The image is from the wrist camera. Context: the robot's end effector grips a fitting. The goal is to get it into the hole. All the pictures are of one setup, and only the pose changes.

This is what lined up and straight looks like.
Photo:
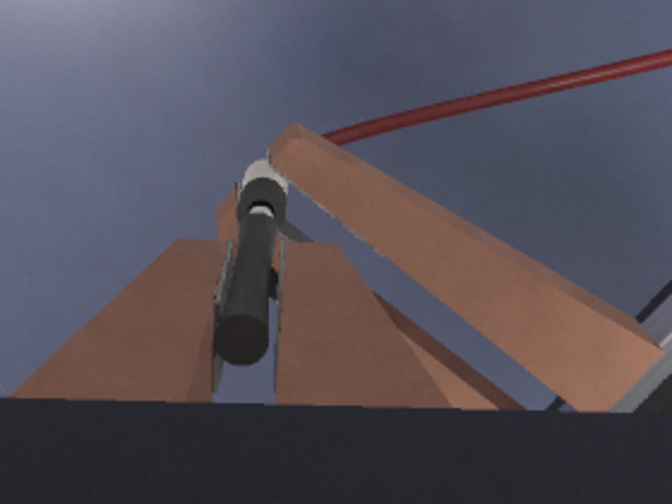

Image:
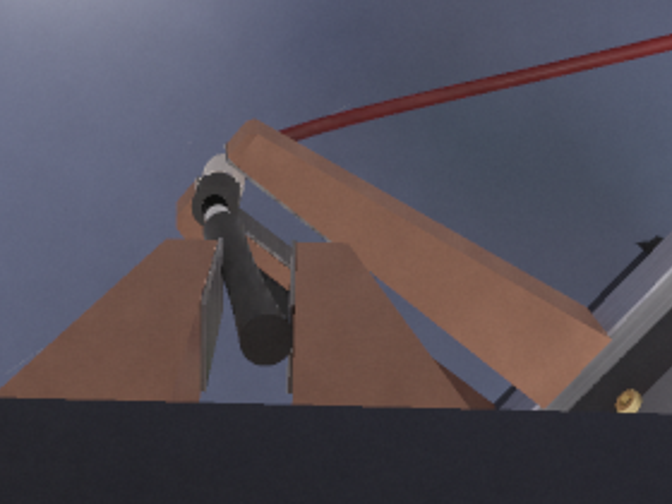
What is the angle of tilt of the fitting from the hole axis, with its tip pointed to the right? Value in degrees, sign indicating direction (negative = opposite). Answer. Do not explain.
-10
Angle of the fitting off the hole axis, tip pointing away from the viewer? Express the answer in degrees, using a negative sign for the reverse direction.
3
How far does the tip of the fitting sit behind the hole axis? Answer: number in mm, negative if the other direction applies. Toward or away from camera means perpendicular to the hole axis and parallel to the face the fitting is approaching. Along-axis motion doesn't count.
-1
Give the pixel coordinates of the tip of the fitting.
(217, 217)
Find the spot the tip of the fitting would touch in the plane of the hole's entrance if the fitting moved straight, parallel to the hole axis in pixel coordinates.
(222, 200)
